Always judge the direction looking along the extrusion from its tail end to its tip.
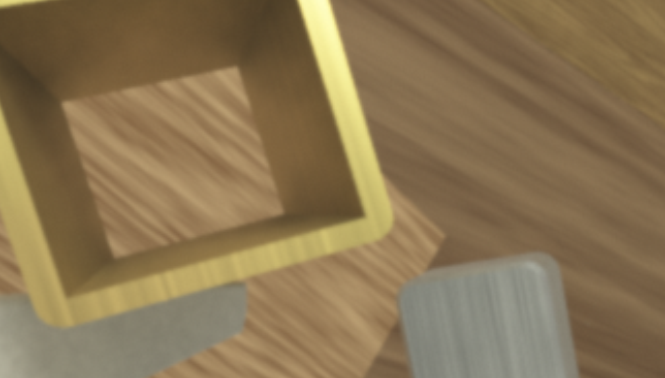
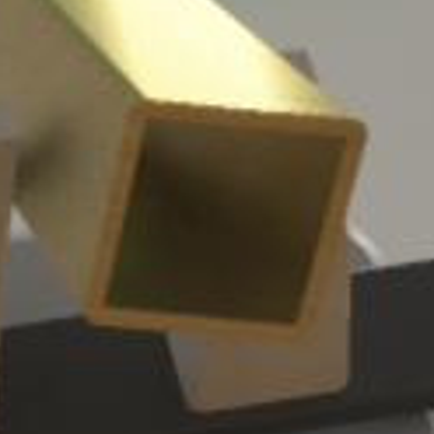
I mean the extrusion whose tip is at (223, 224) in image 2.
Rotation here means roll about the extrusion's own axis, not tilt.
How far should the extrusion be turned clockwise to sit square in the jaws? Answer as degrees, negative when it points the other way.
+16
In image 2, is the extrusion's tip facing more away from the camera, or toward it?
Toward
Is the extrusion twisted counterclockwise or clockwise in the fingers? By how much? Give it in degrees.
16° counterclockwise
